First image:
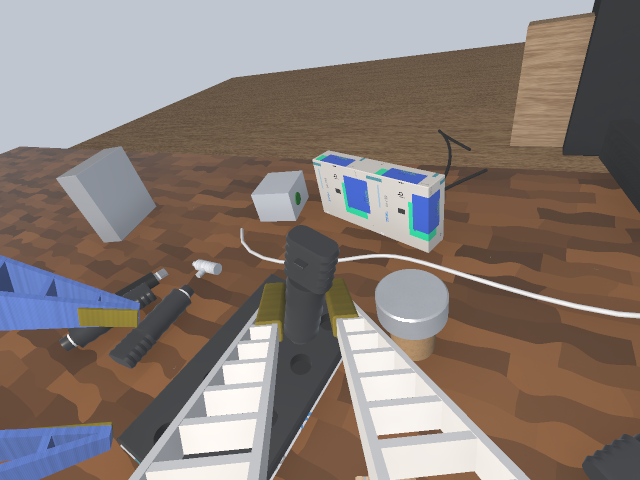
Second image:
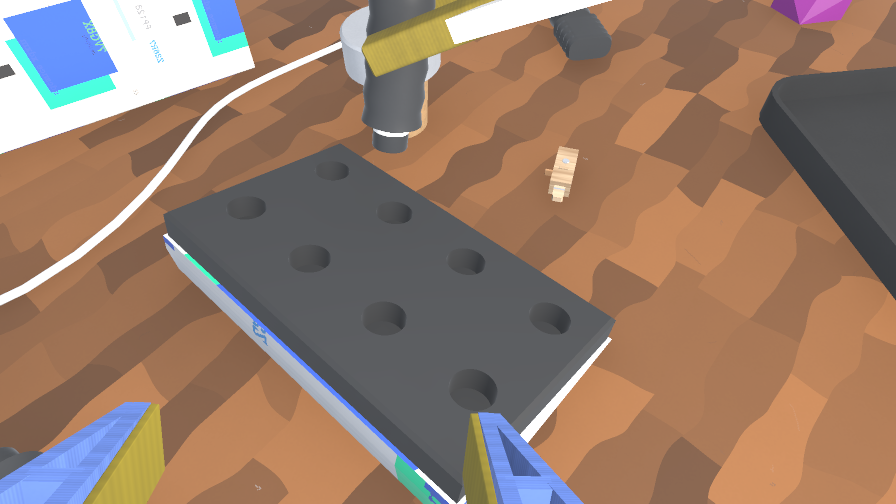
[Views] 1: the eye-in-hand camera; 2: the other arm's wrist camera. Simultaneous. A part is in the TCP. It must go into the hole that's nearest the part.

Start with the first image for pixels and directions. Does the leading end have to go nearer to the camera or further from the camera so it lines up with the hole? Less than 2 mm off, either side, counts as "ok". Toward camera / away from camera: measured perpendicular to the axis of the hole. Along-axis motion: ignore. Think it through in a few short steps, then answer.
The first image: leading end at (299, 335), hole at (300, 364)
The second image: leading end at (389, 146), hole at (394, 212)
Let g be the gap along the axis, d the offset away from the first image's camera, and s the offset to the right in the first image
s ≈ 1.0 mm
In the first image it looks 14.5 mm out along the axis: 0.44 g + 0.9 d = 14.5
In the second image it looks 21.3 mm out along the axis: 0.79 g + 0.03 d + 0.61 s = 21.3
Solving: g = 26.1 mm, d = 3.4 mm
Final answer: Nearer
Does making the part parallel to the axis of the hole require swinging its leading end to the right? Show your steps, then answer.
Leading end at (299, 335)
50 mm back along its center line: (308, 274)
If it were straight, that would be at (293, 275)
The difference has a component of 14.6 px to the right
At about 2.28 px/mm, that's 14.6 / 2.28 = 6.4 mm
Its tail end leans asin(6.4 / 50) = 7° that way, so its leading end points to the left
Final answer: Yes
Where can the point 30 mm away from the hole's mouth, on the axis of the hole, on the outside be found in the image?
(298, 337)
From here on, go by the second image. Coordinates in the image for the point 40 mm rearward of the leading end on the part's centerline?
(400, 16)
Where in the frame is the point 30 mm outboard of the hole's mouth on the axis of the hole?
(401, 138)
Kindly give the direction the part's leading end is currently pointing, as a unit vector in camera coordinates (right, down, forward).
[-0.14, 0.83, 0.55]
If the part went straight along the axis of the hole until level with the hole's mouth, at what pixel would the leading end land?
(384, 209)
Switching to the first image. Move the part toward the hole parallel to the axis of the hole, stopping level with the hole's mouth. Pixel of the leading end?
(302, 358)
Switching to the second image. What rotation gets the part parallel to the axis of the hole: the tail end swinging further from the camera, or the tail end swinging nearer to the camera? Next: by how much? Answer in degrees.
Nearer, 7°
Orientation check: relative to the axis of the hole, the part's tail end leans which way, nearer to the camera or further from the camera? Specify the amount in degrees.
Further, 7°
